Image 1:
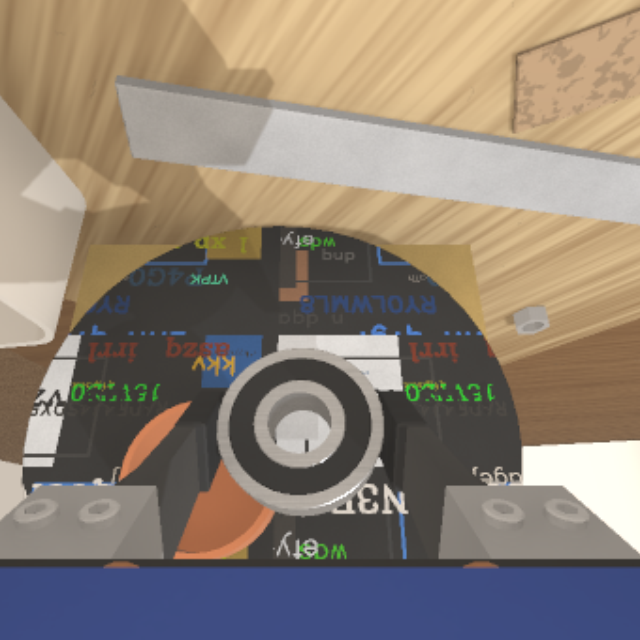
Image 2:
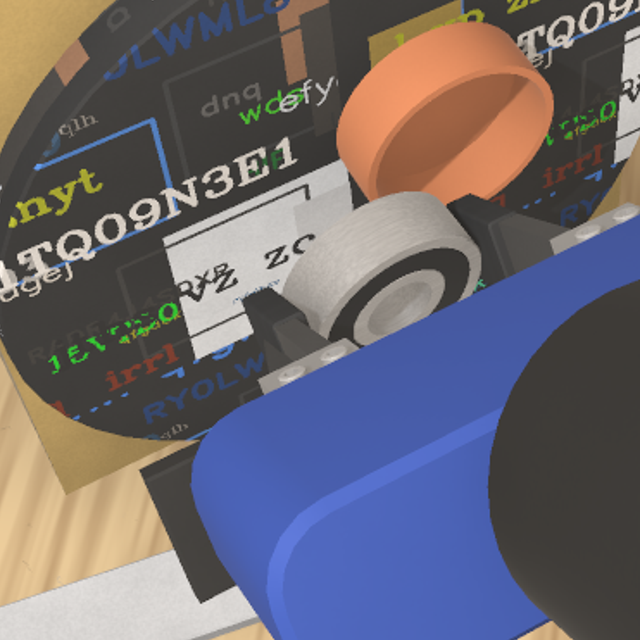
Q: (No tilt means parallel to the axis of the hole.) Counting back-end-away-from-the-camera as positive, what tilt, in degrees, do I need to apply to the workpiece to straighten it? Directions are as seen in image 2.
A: -3 degrees
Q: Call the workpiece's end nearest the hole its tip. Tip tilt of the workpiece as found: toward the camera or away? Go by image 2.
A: As found, the tip is tilted 3° toward the camera.
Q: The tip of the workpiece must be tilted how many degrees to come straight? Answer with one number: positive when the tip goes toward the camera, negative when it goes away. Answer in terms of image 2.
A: -3°
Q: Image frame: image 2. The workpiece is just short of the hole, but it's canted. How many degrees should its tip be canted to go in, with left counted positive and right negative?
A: -3°
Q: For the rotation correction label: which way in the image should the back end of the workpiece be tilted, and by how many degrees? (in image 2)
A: Left, 3°
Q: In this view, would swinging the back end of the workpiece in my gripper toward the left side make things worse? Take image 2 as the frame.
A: No
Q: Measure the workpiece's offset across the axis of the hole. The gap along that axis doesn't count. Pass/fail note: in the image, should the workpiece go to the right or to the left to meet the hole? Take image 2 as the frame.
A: To the right
